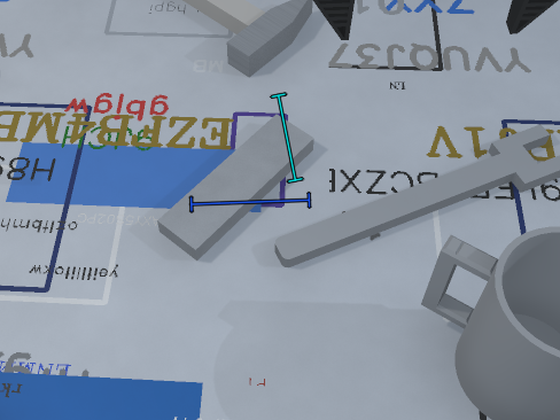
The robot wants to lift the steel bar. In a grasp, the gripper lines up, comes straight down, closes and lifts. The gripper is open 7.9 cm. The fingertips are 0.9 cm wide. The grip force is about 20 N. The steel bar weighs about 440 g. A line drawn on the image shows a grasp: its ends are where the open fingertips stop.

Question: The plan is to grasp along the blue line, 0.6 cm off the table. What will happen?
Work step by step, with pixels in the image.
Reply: Open fingertips: [191, 204] and [309, 200]
Way in: a finger hits the steel bar at [190, 203].
Answer: A finger hits the steel bar on the way in.
